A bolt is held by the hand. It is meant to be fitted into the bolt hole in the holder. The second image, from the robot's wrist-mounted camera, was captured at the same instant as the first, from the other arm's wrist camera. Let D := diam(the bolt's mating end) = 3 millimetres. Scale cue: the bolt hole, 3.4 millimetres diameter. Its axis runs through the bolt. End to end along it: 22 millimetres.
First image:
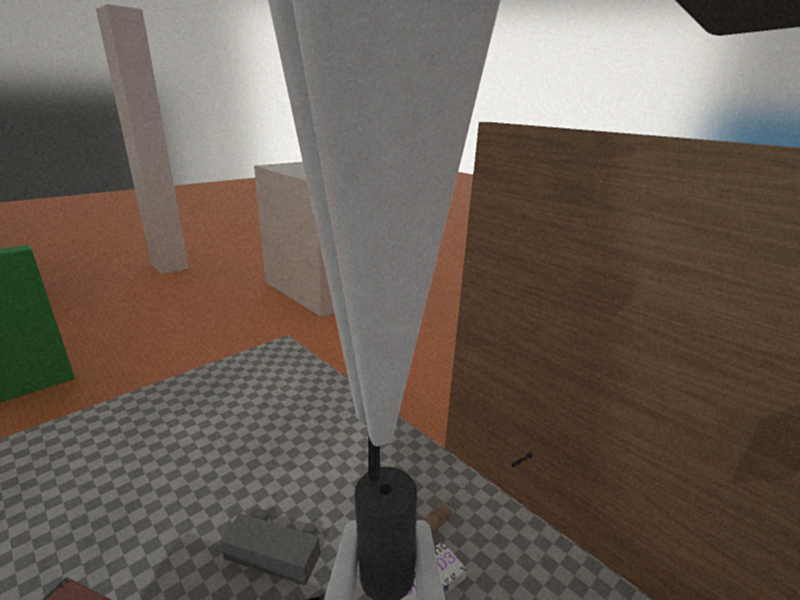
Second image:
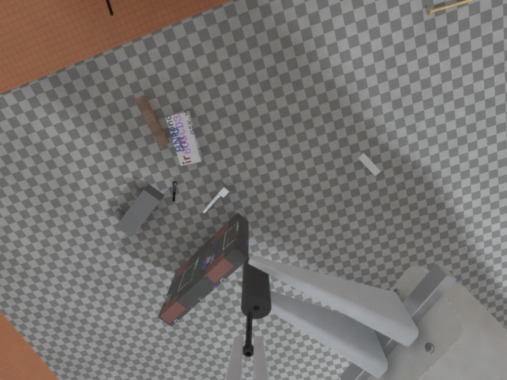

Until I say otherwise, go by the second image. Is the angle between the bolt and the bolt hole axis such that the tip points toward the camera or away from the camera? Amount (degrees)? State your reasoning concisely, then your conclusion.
If it were straight, the bolt would be seen about 46° from end-on
It's seen about 44° from end-on
Its rear end leans 46 - 44 = 2° toward the camera, so its tip points away from the camera
So: Away, 2 deg
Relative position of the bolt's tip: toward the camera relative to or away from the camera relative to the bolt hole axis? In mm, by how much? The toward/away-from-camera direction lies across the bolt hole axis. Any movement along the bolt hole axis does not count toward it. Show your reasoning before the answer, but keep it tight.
The second image: tip at (249, 313), bolt hole at (256, 308)
The first image: tip at (373, 476), bolt hole at (385, 489)
Let g be the gap along the axis, d the offset away from the second image's camera, and s the offset to the right in the second image
s ≈ -3.3 mm
In the second image it looks 2.4 mm out along the axis: 0.71 g + 0.71 d + 0.01 s = 2.4
In the first image it looks 2.9 mm out along the axis: 0.66 g - 0.28 d - 0.69 s = 2.9
Solving: g = 1.7 mm, d = 1.7 mm
So: Away, 1.7 mm
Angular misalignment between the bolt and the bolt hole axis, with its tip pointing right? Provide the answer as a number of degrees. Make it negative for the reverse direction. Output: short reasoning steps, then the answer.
Tip at (249, 313)
20 mm back along its center line: (248, 348)
If it were straight, that would be at (249, 350)
The difference has a component of 0.7 px left
At about 2.34 px/mm, that's 0.7 / 2.34 = 0.3 mm
Its rear end leans asin(0.3 / 20) = 1° that way, so its tip points right
So: 1
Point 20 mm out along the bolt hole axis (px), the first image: (384, 425)
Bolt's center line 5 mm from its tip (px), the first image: (373, 461)
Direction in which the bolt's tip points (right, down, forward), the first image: [-0.03, 0.92, 0.40]
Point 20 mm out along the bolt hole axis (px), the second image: (256, 343)
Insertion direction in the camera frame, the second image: [0.00, -0.38, 0.93]
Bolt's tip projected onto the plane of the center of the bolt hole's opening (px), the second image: (249, 310)
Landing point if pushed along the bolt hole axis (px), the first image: (373, 481)
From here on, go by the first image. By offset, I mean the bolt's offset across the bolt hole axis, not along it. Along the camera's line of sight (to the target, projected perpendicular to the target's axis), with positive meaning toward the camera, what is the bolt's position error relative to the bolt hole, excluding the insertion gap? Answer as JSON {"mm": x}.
{"mm": -2.5}
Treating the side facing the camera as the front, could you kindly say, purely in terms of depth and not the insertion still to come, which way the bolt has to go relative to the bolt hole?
Toward the front
